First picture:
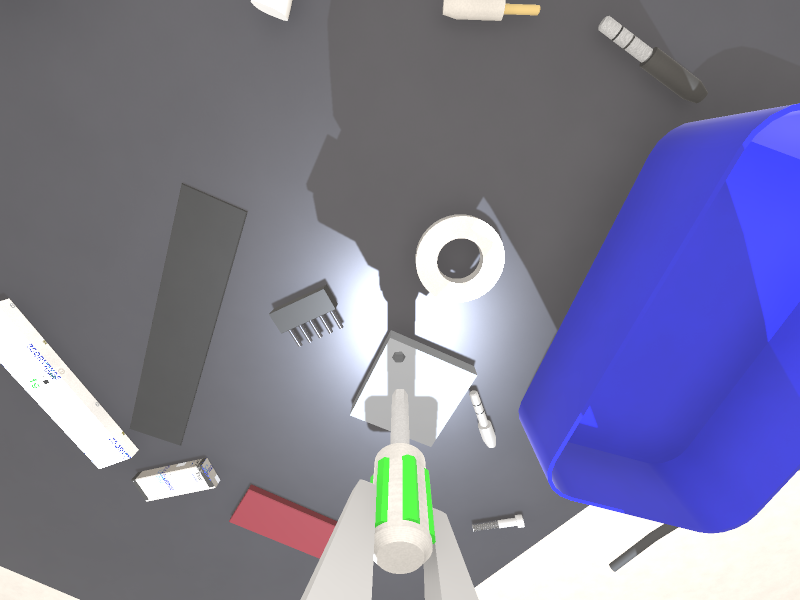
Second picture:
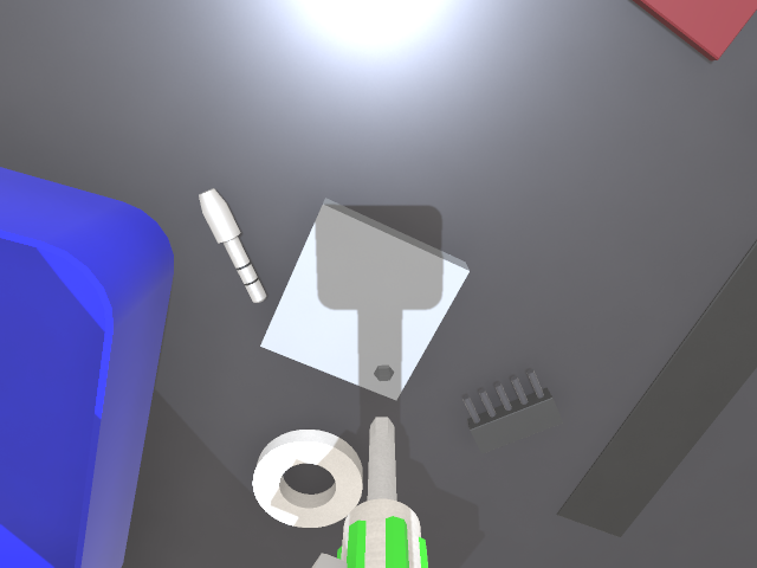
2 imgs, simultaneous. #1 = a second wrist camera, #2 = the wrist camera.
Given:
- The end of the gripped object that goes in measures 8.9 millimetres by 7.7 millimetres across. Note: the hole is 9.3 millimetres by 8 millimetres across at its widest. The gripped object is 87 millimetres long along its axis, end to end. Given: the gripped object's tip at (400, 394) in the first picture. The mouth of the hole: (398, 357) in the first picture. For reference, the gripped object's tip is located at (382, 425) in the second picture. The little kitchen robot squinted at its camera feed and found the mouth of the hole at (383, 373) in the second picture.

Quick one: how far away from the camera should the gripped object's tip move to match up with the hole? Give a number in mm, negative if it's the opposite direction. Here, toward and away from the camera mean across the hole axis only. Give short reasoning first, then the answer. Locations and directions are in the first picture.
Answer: The first picture: tip at (400, 394), hole at (398, 357)
The second picture: tip at (382, 425), hole at (383, 373)
Let g be the gap along the axis, d the offset away from the first picture's camera, and s the offset to the right in the first picture
s ≈ 1.4 mm
In the first picture it looks 20.6 mm out along the axis: 0.5 g + 0.87 d - 0.01 s = 20.6
In the second picture it looks 18.9 mm out along the axis: 0.52 g - 0.86 d - 0.05 s = 18.9
Solving: g = 38.8 mm, d = 1.4 mm
Answer: -1.4
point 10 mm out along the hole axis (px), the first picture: (398, 365)
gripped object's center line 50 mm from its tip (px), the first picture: (400, 466)
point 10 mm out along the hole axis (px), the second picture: (384, 385)
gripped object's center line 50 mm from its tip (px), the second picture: (382, 533)
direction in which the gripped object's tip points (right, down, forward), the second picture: [0.00, -0.35, 0.93]
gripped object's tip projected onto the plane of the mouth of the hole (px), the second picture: (380, 370)
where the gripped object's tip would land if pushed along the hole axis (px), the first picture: (400, 358)
